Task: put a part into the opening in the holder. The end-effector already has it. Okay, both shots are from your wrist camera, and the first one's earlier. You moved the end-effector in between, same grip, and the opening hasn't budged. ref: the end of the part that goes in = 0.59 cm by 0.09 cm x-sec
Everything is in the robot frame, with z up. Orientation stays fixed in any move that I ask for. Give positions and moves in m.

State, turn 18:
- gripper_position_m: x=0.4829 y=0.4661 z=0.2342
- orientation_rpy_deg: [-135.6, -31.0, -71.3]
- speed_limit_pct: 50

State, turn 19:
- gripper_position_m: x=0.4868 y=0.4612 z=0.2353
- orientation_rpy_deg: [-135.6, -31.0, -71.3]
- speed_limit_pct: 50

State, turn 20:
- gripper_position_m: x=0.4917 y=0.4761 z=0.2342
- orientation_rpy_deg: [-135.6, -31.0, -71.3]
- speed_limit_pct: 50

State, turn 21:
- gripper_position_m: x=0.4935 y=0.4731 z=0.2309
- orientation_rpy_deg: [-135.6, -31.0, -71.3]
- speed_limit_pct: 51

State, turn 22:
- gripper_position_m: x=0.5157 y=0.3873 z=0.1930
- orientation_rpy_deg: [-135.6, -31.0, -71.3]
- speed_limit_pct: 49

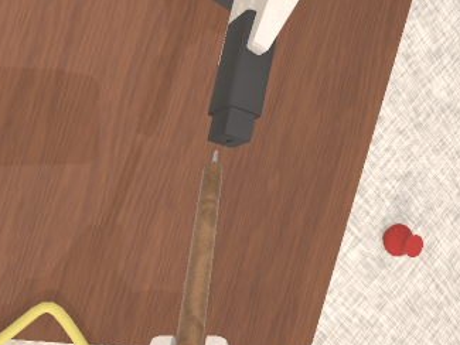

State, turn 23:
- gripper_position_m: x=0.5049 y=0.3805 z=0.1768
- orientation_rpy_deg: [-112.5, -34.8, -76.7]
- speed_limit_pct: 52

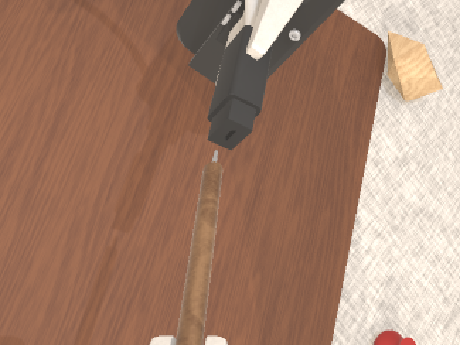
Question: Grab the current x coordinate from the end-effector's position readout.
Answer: 0.5049 m
